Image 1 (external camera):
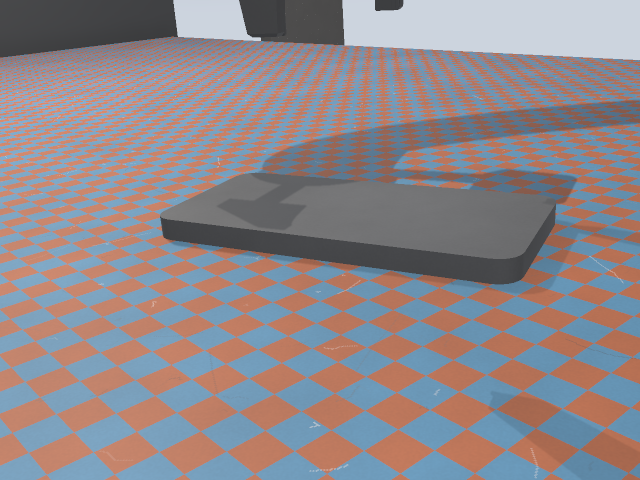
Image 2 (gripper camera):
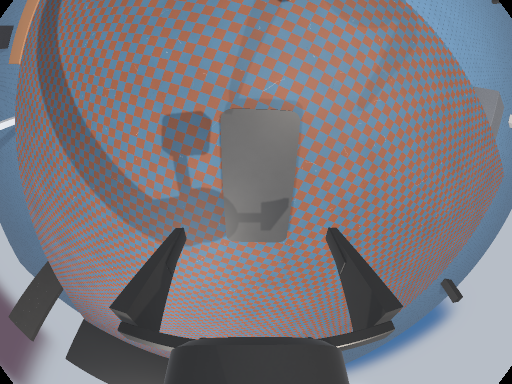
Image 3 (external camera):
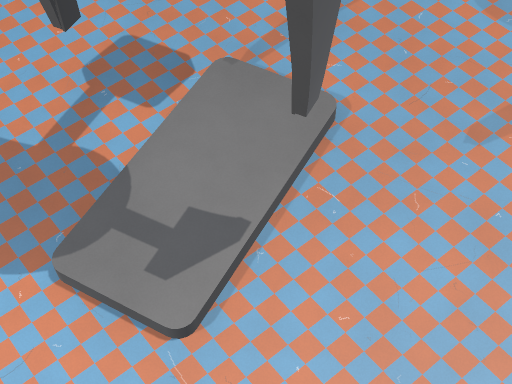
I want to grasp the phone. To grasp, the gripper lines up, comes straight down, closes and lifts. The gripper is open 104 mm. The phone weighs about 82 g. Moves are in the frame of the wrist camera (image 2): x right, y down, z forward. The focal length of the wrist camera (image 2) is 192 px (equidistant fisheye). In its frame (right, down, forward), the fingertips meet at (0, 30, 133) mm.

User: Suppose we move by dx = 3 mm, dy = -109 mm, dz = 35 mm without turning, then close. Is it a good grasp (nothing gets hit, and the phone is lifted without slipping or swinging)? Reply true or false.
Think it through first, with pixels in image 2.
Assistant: Open fingertips: (204, 109) and (313, 109)
Their height above the table: 3 mm
Way in: clear.
The fingers overlap it by 6 mm from their tips.
They meet a corner or a slope.
That's too steep for friction to hold.
Answer: false
